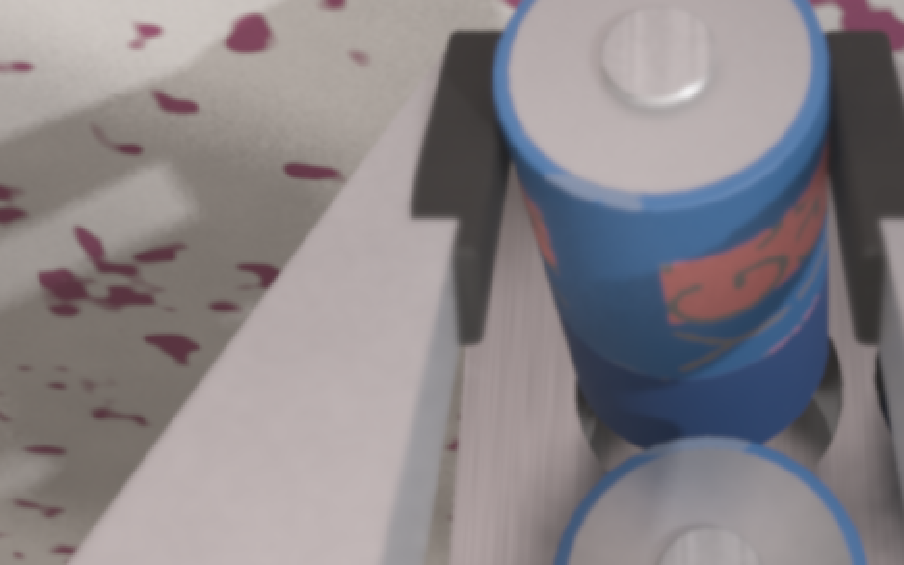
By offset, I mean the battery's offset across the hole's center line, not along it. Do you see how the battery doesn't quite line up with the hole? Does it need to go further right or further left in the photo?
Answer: It needs to go further right.

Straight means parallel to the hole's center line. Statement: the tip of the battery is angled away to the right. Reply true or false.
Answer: true

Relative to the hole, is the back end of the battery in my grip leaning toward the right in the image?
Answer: No

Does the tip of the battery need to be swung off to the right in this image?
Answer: No.
